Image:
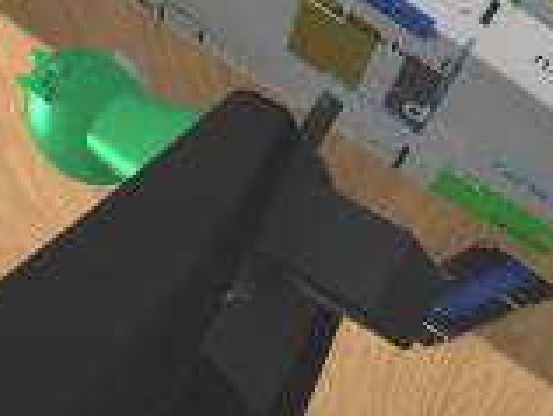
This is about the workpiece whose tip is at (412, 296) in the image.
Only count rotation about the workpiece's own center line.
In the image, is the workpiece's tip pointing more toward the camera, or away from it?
toward
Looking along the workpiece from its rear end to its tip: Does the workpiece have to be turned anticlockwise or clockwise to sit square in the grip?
anticlockwise
